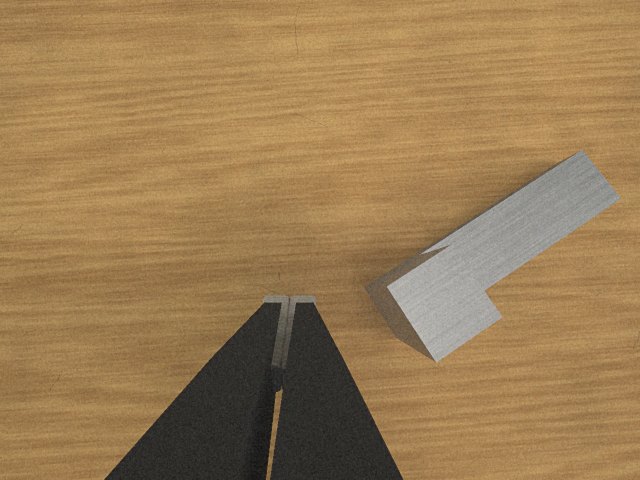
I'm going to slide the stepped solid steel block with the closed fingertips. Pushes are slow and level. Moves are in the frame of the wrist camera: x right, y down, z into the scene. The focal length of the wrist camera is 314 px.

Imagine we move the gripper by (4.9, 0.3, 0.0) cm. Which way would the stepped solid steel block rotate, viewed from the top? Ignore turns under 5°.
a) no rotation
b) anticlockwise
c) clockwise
b

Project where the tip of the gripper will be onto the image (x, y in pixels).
(418, 313)

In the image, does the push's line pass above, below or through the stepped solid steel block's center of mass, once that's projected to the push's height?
Below it
